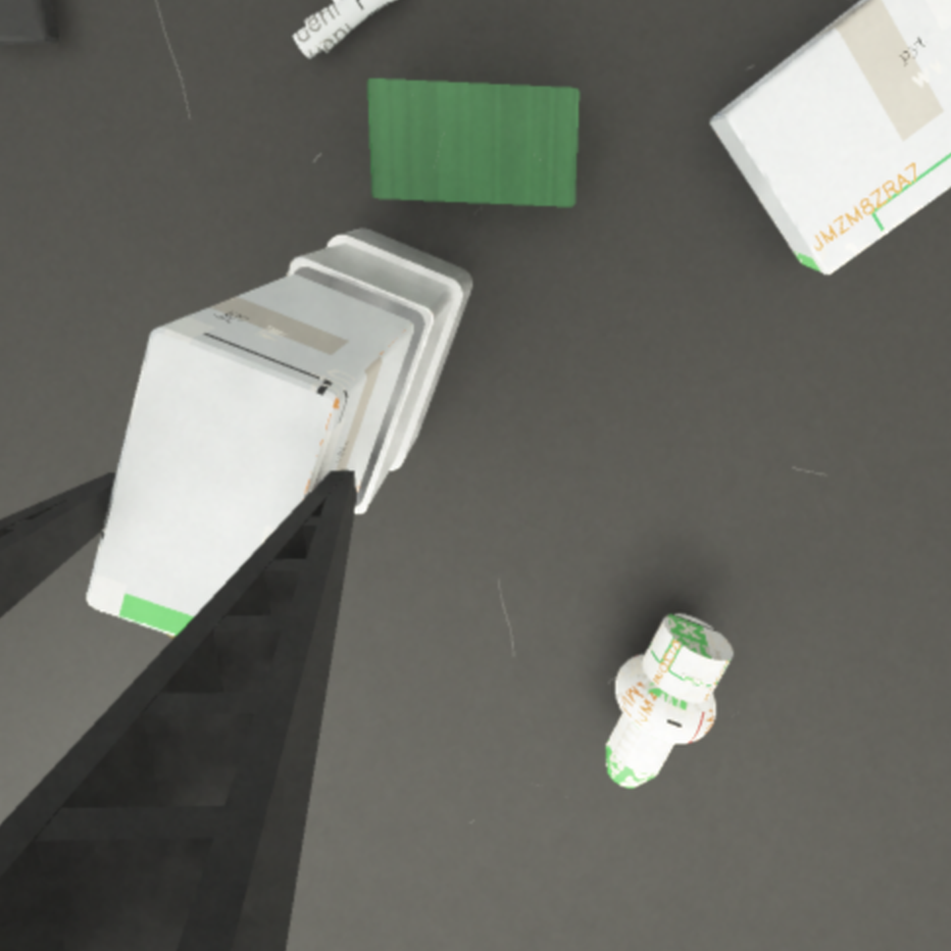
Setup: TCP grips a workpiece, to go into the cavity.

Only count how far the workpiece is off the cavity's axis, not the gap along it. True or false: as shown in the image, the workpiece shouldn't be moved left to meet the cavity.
False
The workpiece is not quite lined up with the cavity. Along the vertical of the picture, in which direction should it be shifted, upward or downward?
Downward
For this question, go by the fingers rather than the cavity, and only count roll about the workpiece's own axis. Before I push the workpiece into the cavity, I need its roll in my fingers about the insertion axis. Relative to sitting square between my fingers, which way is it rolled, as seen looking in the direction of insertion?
Clockwise
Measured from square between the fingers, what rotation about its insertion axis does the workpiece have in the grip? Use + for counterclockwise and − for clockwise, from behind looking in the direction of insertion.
-23.0°
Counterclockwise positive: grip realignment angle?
+23.0°
